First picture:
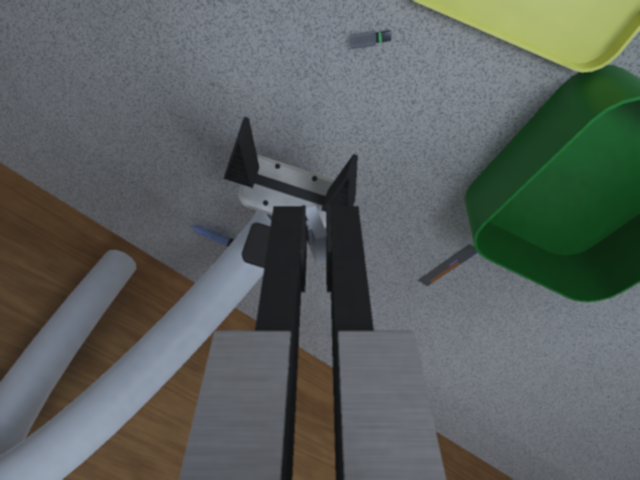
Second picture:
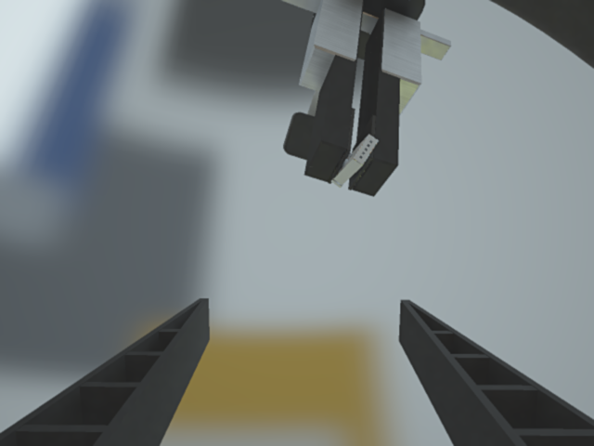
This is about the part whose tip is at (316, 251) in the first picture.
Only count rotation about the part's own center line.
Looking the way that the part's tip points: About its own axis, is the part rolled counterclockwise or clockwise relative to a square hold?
counterclockwise

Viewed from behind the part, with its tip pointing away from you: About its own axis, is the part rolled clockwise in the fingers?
no
